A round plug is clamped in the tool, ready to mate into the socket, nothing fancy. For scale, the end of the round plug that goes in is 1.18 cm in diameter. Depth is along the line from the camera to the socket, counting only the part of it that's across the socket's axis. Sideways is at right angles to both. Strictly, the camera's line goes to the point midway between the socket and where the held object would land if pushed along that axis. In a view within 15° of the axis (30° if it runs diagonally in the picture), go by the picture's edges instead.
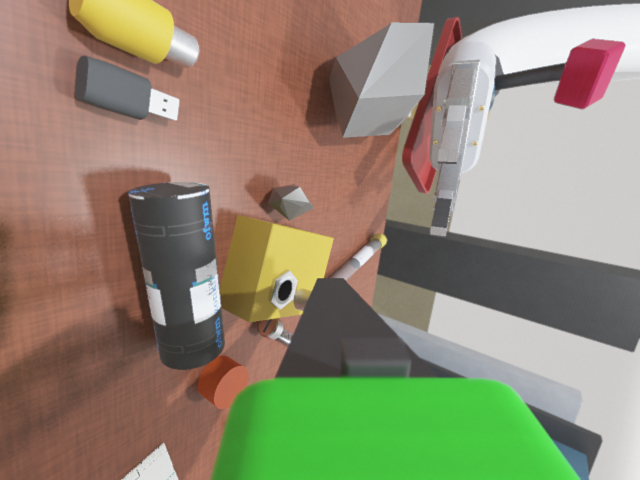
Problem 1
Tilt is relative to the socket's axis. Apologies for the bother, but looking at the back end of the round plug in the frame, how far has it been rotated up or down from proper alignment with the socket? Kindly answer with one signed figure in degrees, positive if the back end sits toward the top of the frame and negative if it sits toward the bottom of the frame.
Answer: +5.5°
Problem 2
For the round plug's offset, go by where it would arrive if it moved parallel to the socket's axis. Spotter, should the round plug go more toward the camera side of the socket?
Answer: Yes
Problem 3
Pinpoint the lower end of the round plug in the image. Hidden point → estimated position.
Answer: (297, 298)
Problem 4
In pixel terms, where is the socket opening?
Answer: (285, 290)
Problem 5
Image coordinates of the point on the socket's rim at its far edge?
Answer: (291, 292)
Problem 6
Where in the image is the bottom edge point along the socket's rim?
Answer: (280, 300)
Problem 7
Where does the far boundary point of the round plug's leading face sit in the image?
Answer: (301, 299)
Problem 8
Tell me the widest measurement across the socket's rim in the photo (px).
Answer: 23
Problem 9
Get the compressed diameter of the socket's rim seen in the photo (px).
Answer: 13
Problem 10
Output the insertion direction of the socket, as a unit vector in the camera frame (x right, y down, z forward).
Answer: [-0.80, -0.22, 0.55]
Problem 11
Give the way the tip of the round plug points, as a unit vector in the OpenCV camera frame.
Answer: [-0.82, -0.12, 0.57]
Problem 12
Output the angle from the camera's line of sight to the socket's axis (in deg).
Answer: 54.8
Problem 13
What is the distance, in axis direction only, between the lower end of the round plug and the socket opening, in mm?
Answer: 6
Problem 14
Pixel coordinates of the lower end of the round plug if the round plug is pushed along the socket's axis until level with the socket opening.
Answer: (289, 294)
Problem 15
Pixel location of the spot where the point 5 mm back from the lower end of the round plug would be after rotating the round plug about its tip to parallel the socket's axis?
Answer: (304, 301)
